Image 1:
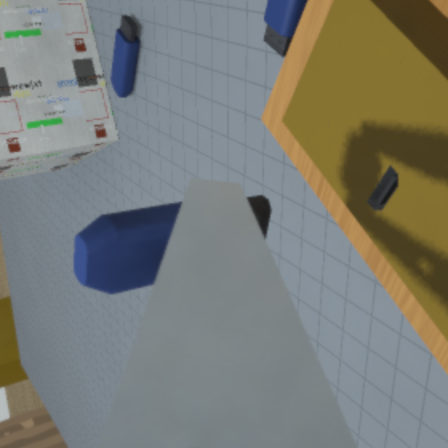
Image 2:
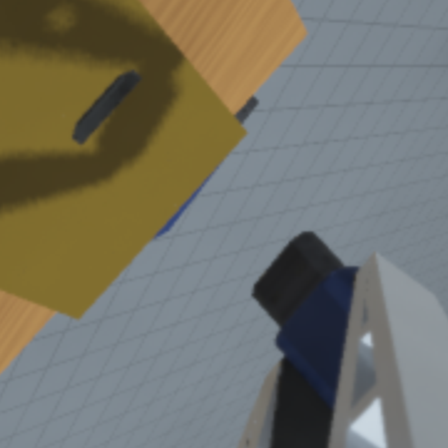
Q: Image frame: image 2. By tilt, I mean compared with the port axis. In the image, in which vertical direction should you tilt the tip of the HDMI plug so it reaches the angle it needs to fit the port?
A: Down
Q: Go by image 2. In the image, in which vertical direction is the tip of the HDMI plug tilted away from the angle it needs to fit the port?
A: Up
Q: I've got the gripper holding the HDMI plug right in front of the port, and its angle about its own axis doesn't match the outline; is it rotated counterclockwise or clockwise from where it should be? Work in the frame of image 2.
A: It's rotated 21.3° counterclockwise from where it should be.
